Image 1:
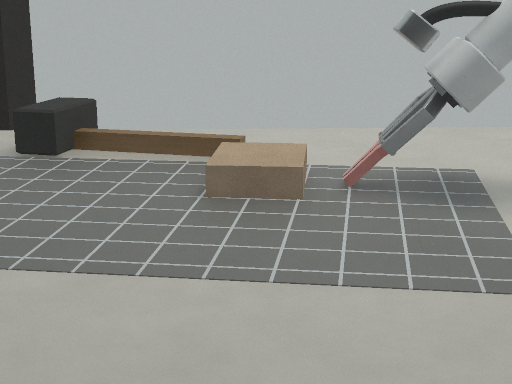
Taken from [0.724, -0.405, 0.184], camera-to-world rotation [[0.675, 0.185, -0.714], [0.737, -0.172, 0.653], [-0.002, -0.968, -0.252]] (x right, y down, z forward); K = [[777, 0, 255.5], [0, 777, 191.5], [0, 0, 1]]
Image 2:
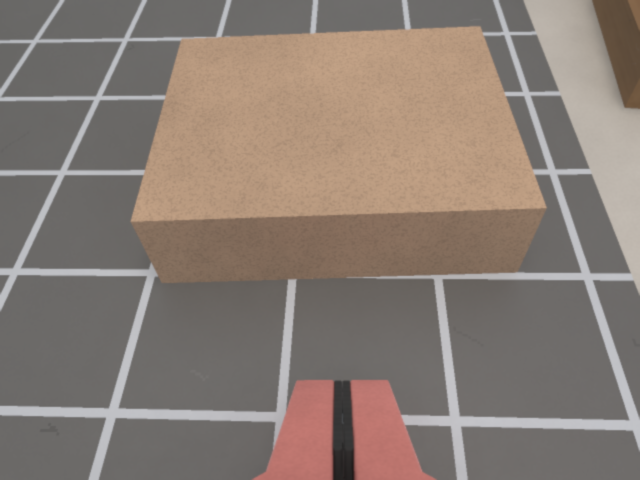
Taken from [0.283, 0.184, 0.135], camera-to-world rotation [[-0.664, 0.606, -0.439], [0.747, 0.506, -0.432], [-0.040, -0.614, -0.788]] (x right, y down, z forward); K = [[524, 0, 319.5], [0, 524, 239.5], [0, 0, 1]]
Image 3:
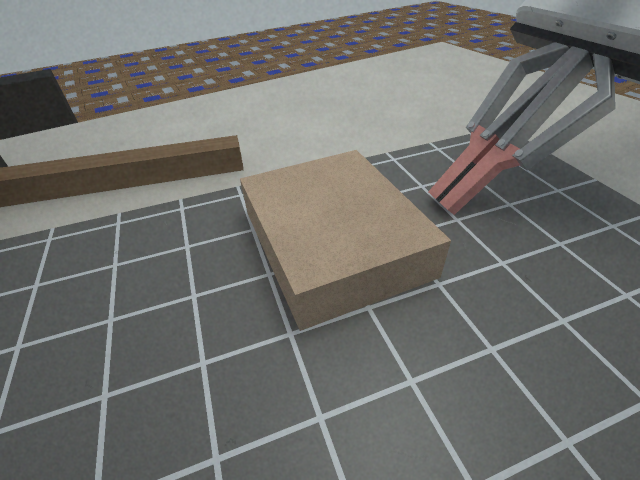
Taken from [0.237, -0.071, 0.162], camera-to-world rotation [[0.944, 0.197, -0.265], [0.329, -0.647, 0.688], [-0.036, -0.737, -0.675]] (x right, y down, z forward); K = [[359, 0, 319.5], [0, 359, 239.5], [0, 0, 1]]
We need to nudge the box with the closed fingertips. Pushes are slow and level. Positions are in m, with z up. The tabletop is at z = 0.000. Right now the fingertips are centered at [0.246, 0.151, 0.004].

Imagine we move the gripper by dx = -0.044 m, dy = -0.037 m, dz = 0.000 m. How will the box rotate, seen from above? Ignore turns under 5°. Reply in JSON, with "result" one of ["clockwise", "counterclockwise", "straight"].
{"result": "straight"}

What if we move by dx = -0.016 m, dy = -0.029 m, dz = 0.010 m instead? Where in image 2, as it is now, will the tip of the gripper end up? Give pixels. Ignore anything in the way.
[300, 277]

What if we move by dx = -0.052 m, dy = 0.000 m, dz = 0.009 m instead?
[459, 253]

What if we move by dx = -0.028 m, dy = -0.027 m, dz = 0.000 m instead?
[335, 273]
